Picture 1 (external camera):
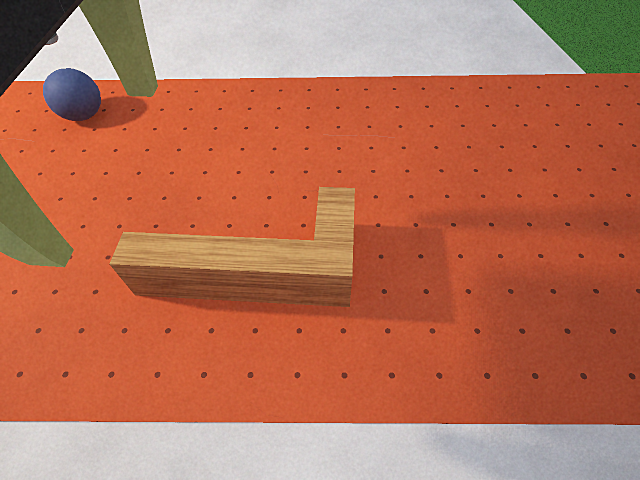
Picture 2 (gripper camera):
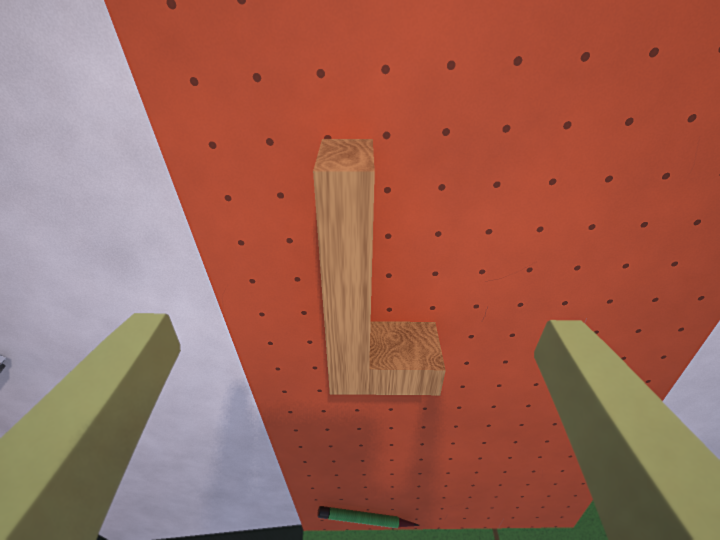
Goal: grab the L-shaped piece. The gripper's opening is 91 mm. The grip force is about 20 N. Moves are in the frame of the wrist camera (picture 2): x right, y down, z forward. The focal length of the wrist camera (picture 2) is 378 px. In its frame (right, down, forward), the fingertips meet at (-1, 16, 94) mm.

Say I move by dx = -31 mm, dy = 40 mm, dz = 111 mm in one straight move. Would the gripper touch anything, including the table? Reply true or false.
true

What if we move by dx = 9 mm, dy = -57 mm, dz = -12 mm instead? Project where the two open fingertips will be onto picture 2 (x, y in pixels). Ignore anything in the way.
(189, 79) and (606, 86)

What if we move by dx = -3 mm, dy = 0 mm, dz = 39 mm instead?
(221, 312) and (479, 317)

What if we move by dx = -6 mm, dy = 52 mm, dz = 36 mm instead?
(209, 465) and (473, 470)

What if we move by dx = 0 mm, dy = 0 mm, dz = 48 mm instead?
(237, 309) and (479, 314)
